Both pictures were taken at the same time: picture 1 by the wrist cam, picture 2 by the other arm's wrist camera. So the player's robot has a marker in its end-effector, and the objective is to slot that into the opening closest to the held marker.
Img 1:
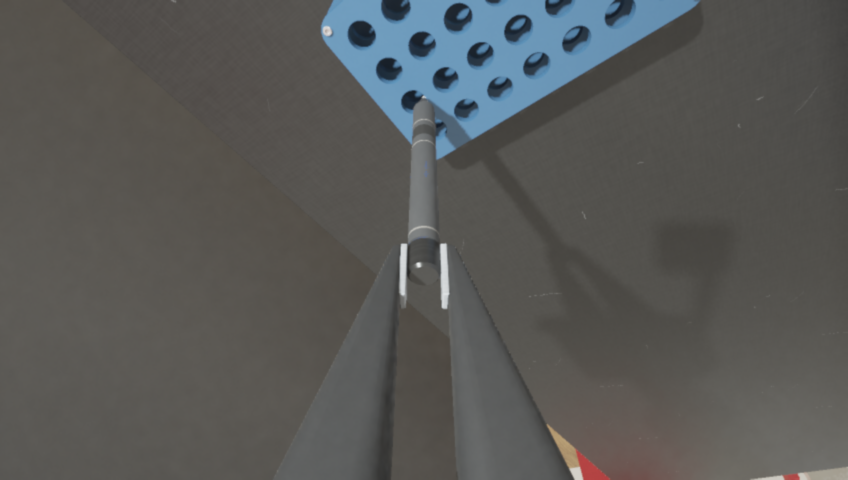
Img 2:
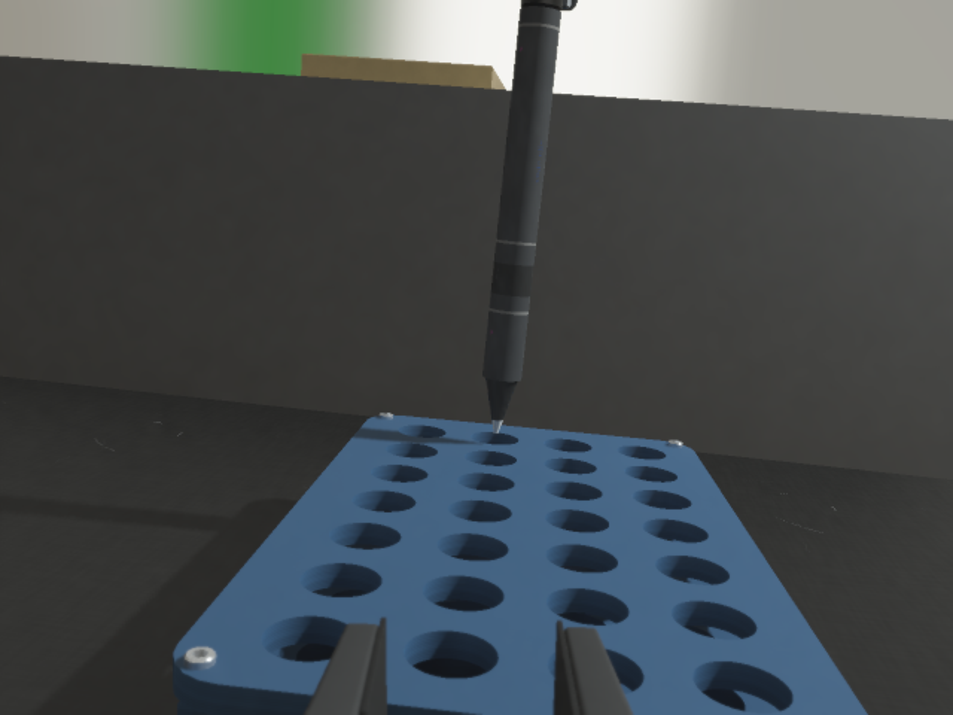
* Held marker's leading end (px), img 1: (423, 97)
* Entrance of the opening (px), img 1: (413, 102)
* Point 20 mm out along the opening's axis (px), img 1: (413, 118)
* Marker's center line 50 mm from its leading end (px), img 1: (423, 140)
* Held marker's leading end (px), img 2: (495, 433)
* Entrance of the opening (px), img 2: (494, 438)
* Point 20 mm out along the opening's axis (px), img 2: (499, 378)
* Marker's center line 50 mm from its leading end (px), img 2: (512, 275)
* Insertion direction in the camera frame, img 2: [-0.08, 0.98, 0.16]
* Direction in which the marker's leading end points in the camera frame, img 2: [-0.10, 0.98, 0.17]
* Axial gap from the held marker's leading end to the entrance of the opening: 4 mm
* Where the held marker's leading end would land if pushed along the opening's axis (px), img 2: (494, 445)
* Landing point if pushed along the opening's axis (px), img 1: (423, 94)

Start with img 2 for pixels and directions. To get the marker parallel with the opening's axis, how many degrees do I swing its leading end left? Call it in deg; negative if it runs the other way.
-1.0

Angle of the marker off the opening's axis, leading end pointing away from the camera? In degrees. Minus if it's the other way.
0.5

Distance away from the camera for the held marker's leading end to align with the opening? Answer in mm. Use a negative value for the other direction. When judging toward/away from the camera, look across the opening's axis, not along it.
8

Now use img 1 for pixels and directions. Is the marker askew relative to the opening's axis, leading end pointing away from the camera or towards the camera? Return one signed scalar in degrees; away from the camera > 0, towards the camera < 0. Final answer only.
1.1
